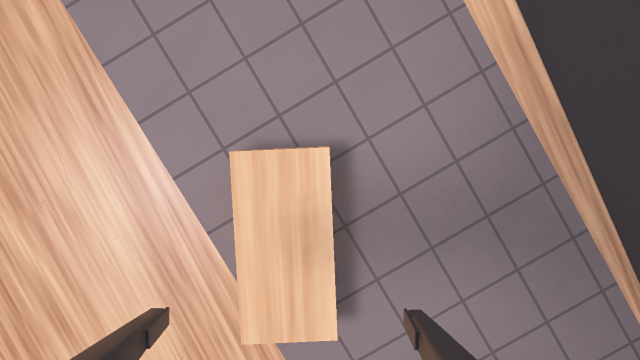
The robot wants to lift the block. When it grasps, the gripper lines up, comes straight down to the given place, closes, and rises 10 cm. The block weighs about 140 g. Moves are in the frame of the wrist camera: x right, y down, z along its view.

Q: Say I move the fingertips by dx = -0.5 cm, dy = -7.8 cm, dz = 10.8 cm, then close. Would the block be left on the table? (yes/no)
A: yes

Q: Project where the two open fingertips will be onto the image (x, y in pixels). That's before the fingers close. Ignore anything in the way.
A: (223, 125) and (361, 127)

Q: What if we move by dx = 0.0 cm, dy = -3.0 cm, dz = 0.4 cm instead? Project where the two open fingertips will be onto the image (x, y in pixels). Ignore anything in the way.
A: (173, 227) and (401, 229)

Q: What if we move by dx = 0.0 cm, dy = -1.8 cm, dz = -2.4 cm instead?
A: (141, 277) and (418, 278)
